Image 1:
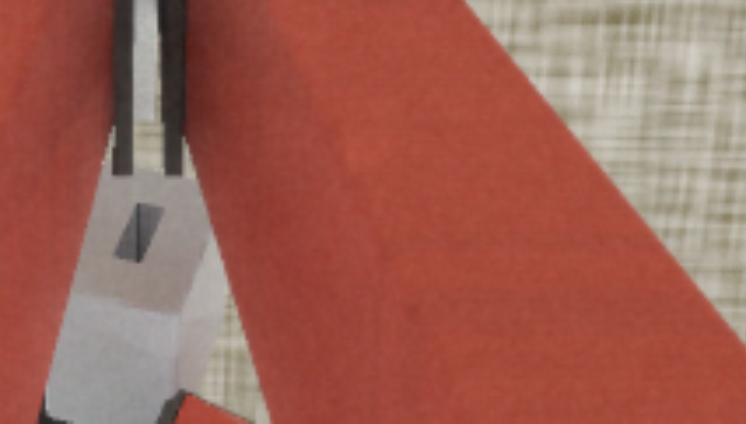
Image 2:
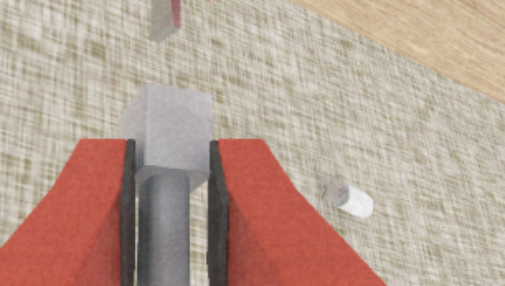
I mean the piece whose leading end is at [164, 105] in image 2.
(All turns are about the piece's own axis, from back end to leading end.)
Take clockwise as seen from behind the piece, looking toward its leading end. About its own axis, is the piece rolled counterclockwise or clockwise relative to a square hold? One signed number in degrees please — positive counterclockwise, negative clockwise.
-19
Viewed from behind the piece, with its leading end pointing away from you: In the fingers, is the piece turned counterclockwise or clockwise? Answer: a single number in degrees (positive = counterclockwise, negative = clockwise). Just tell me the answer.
-19
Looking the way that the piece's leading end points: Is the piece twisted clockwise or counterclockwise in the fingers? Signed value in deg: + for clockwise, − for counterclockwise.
+19
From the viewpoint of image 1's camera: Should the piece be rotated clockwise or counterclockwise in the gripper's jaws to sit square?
Clockwise
